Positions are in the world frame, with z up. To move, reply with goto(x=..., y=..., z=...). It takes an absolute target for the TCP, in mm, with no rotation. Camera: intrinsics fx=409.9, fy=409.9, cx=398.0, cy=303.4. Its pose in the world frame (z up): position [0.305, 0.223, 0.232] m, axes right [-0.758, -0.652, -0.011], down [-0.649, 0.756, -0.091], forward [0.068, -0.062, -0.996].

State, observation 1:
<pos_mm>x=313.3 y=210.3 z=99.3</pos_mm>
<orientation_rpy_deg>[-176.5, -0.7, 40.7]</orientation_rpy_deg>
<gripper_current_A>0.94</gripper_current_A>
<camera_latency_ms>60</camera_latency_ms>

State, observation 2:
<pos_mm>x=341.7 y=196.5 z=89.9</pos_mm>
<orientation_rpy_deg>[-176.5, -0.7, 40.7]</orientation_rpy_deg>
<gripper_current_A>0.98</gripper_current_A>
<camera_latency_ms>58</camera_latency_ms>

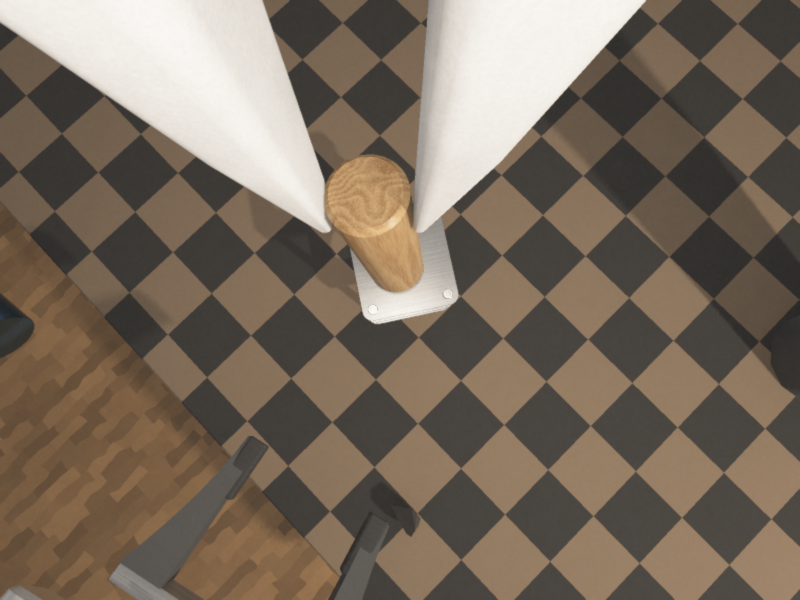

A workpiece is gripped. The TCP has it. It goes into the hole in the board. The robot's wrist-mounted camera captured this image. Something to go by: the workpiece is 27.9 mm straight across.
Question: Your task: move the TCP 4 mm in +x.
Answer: goto(x=345.7, y=196.5, z=89.9)
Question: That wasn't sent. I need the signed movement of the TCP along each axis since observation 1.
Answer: x=28.4 y=-13.8 z=-9.4
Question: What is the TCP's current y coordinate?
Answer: 196.5
